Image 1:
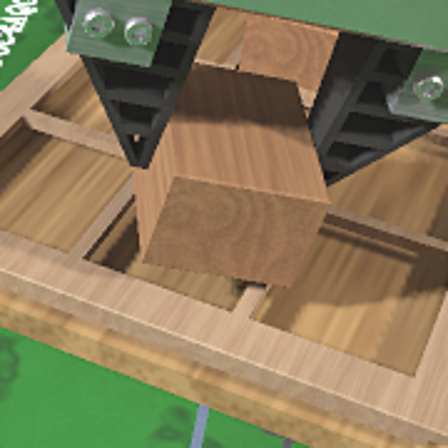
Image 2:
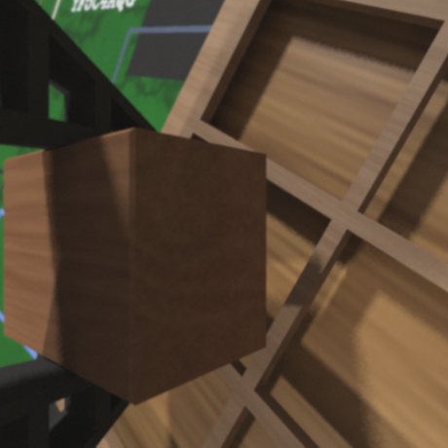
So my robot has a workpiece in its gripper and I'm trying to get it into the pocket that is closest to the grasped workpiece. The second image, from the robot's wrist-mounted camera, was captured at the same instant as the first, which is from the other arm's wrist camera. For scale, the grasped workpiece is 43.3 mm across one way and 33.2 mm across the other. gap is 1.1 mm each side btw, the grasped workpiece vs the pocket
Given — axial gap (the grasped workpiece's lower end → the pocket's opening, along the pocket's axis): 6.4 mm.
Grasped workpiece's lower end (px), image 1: [205, 210]
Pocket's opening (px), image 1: [193, 230]
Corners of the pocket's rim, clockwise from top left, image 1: [161, 159], [297, 203], [232, 312], [82, 258]
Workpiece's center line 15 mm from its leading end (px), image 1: [226, 160]
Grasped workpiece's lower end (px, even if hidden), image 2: [188, 244]
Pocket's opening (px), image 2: [214, 239]
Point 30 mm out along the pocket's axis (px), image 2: [76, 217]
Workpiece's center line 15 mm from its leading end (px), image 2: [117, 250]
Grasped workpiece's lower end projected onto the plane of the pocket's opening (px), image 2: [210, 247]
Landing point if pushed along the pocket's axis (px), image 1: [201, 233]
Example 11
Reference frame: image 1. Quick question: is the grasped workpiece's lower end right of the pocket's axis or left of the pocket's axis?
Right
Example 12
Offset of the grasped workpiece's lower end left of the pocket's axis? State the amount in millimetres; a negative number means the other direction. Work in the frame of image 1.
-2
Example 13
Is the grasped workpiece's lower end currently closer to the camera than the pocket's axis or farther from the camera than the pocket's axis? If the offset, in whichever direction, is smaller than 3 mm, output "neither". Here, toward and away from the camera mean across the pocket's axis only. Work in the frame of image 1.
neither
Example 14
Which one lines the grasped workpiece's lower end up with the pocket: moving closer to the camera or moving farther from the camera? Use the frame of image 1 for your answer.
Farther
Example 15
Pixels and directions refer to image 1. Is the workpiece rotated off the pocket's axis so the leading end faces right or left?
Left
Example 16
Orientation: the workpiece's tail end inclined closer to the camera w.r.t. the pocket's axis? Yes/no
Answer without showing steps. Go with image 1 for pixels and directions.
Yes
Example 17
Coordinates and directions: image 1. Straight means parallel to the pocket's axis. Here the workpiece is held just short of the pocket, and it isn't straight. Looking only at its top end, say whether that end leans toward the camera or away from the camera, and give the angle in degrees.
Toward the camera, 1.7°
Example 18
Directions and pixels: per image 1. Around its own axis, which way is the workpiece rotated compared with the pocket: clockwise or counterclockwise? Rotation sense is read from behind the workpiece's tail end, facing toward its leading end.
Counterclockwise
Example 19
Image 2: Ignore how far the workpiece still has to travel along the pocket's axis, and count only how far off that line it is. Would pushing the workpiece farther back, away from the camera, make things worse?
Yes
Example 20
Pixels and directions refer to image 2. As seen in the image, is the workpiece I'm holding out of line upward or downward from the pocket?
downward
